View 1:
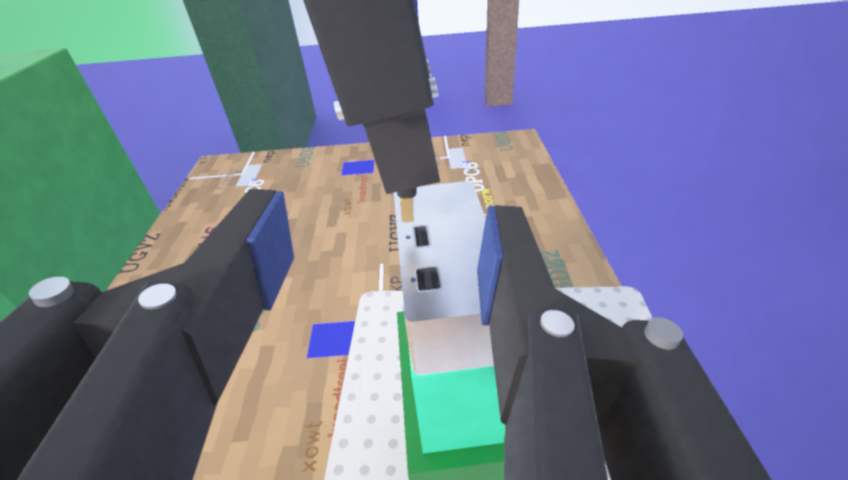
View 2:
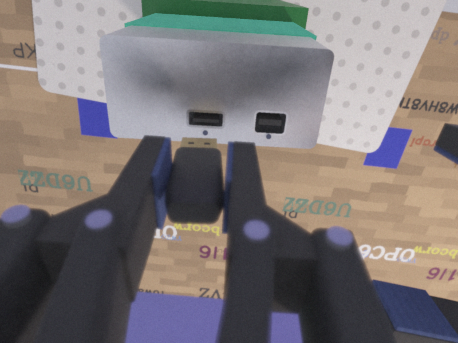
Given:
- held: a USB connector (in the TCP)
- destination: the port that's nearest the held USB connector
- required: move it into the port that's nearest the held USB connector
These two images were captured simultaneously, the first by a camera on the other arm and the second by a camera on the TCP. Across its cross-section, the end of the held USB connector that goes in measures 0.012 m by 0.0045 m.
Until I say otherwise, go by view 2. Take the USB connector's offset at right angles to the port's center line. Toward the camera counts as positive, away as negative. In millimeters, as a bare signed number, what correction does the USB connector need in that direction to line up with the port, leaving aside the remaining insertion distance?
5.0
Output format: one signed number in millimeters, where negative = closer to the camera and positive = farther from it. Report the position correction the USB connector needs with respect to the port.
-5.0
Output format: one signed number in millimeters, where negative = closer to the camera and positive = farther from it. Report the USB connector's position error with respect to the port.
5.0
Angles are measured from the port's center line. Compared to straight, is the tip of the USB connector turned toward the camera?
No
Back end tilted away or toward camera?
toward
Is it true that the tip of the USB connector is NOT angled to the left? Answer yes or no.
no
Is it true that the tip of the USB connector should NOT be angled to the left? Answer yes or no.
yes
